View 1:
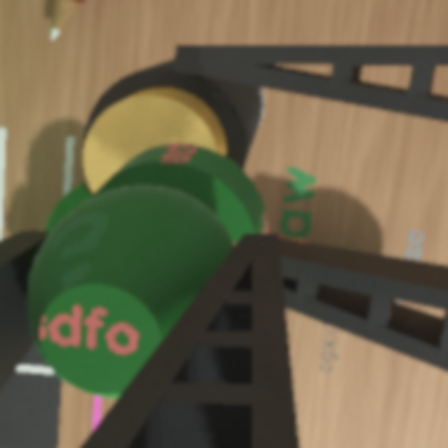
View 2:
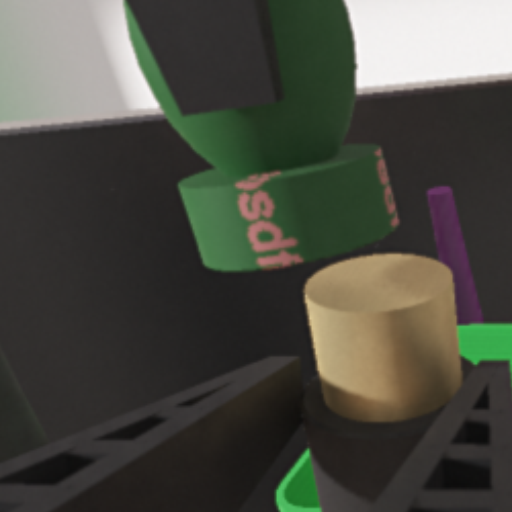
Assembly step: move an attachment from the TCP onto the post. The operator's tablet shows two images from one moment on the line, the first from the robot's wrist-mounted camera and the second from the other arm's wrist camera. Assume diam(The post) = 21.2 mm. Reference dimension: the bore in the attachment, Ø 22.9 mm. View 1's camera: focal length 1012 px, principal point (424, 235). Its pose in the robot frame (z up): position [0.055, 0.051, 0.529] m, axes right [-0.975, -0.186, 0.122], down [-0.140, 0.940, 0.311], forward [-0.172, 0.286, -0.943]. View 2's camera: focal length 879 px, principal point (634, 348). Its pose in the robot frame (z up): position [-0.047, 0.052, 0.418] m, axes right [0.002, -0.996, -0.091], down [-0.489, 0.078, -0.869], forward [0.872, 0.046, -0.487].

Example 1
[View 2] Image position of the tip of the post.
(379, 281)

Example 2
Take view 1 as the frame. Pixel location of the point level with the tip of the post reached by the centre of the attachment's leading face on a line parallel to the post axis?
(191, 212)

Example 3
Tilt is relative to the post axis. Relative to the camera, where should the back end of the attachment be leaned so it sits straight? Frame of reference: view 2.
Toward the camera

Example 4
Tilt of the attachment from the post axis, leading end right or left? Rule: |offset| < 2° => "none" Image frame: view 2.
Right

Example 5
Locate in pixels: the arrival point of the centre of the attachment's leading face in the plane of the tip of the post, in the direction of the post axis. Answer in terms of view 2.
(315, 301)

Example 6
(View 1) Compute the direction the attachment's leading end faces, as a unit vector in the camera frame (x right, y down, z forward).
[0.01, -0.33, 0.94]

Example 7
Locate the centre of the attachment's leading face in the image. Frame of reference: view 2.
(304, 242)

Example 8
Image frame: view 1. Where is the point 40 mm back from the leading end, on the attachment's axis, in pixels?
(107, 331)

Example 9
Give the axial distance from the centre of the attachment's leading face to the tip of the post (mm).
8.9 mm

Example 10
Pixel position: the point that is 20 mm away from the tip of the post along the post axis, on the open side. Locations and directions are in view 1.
(132, 181)

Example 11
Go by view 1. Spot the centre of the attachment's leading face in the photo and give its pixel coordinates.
(185, 222)

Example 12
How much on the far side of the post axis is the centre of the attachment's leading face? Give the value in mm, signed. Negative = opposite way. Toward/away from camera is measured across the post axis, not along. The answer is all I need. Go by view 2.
-4.5

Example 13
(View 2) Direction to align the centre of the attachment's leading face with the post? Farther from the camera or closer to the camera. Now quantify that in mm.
Farther, 4.5 mm

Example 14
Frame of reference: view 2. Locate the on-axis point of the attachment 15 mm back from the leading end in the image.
(273, 130)

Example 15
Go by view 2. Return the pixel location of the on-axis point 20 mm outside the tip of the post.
(361, 148)

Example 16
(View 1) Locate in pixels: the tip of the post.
(151, 161)

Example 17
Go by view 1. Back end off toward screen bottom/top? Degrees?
Toward screen bottom, 7°
